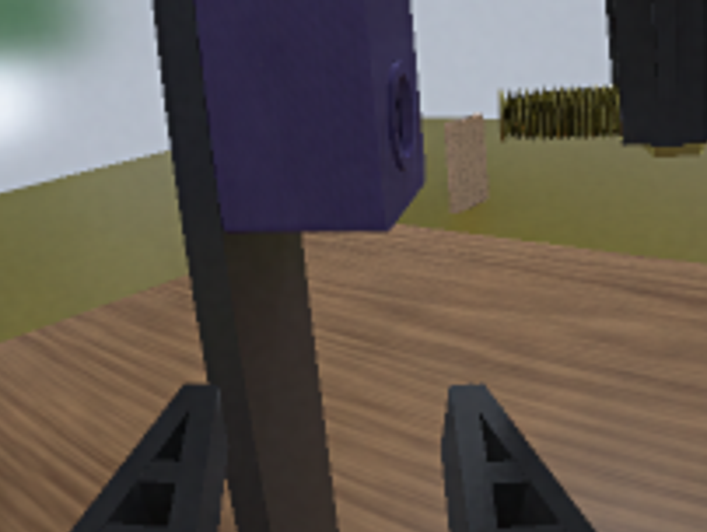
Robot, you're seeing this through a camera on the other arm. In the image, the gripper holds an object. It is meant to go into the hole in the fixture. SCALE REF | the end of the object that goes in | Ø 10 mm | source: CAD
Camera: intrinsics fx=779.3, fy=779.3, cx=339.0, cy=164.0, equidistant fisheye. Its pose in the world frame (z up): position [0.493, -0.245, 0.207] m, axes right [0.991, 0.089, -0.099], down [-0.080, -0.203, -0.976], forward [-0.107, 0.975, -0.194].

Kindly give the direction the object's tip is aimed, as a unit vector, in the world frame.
[-1.00, 0.08, 0.02]
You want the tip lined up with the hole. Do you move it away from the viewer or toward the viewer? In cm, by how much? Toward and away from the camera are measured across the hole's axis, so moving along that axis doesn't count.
Can't tell exactly from this view: somewhere between 0.4 cm toward and 0.9 cm away. I'd look again from closer, or from another side.
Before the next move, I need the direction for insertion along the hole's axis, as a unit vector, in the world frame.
[-0.98, 0.19, 0.00]
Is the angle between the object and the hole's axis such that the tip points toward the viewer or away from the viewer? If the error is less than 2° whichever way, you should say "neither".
Toward
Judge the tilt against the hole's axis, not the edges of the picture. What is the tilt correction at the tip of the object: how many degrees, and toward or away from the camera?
6.8° away from the camera
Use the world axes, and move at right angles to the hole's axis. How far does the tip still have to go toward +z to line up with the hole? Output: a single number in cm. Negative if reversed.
0.1
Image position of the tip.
(499, 115)
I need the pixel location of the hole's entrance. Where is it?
(405, 115)
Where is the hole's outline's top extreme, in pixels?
(403, 84)
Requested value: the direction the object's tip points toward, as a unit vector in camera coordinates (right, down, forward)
[-0.98, 0.04, 0.18]
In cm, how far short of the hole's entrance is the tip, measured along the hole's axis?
1.7 cm
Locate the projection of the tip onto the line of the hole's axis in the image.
(498, 111)
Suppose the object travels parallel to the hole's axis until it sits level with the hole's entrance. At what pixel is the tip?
(408, 120)
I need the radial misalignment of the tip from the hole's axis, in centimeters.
0.2 cm
